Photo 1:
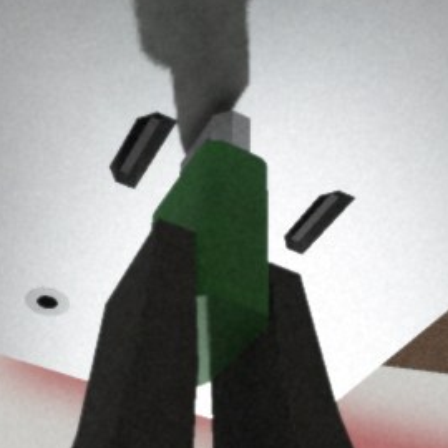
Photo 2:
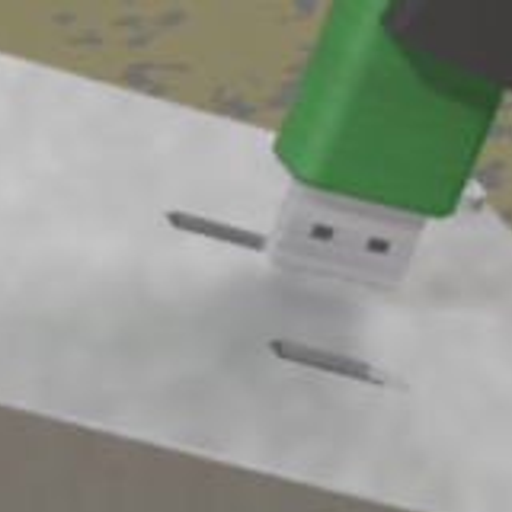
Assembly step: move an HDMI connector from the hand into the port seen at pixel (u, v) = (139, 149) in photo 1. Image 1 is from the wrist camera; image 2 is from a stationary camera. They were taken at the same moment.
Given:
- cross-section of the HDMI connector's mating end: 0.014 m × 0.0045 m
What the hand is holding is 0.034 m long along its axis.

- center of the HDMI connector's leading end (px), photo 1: (210,145)
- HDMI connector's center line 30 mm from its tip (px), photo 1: (200,319)
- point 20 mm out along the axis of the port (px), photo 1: (127,252)
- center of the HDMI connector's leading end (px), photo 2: (325,269)
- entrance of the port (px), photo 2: (230,234)
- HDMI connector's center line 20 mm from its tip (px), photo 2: (403,82)
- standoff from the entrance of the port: 1.7 mm
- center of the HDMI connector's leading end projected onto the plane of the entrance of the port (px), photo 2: (318,284)
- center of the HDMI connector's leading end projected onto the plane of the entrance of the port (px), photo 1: (211,137)
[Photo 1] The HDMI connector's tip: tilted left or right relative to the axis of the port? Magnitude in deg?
right, 1°
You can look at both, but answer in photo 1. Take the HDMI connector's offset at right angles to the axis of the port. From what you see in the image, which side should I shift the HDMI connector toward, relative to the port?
The left
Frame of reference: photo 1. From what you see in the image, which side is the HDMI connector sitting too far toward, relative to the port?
The right
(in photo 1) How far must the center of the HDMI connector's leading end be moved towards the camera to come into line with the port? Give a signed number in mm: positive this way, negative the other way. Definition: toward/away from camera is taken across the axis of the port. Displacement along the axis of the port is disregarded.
-3.3
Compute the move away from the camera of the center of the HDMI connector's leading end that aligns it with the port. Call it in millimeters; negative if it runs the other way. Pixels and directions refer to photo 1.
3.3
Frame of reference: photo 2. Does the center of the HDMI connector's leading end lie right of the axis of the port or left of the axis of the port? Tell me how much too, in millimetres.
right, 9.9 mm
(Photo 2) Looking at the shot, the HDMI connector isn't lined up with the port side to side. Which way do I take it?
Left
